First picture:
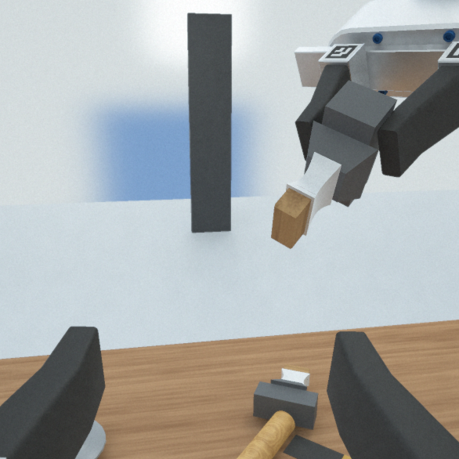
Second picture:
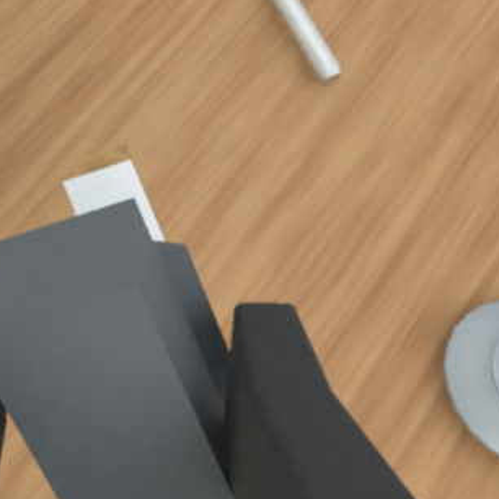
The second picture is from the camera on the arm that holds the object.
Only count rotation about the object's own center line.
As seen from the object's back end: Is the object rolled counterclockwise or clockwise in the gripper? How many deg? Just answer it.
Counterclockwise, 21.5°
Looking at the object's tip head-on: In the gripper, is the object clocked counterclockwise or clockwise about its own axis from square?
Clockwise
